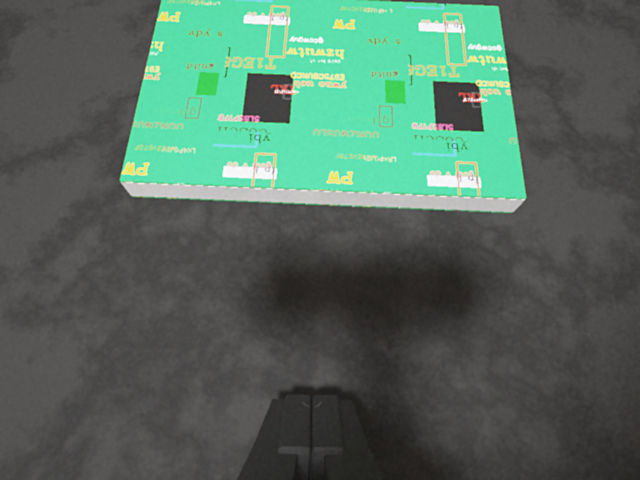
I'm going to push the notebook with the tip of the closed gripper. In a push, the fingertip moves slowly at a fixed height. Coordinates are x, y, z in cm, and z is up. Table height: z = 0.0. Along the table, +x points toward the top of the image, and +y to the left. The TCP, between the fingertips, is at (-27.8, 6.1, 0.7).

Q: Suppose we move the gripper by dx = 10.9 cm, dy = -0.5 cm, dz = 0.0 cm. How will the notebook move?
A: It slides along with almost no turn.
